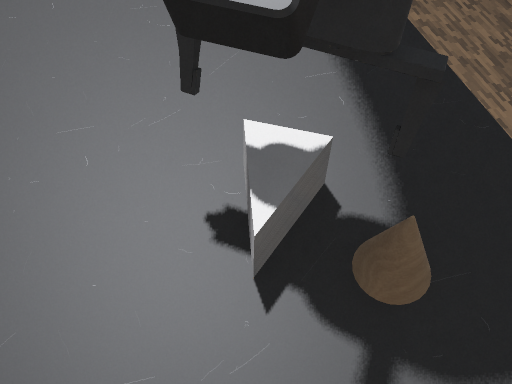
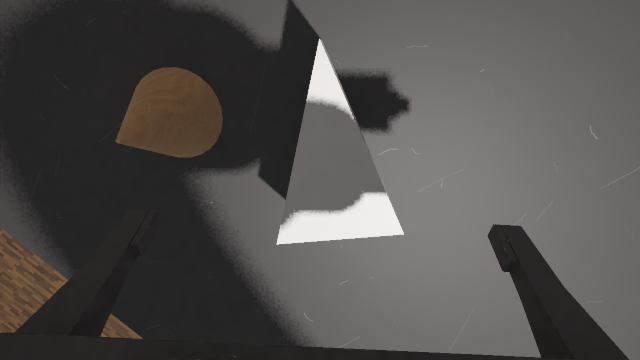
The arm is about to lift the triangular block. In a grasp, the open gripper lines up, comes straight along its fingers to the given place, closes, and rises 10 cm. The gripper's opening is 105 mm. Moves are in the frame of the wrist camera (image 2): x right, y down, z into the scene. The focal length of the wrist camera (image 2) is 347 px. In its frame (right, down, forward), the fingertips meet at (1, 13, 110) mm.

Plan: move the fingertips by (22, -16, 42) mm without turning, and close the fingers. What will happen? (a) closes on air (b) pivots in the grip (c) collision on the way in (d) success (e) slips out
d

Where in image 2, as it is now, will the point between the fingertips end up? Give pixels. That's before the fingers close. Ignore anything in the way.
(372, 175)

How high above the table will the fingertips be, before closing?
26 mm
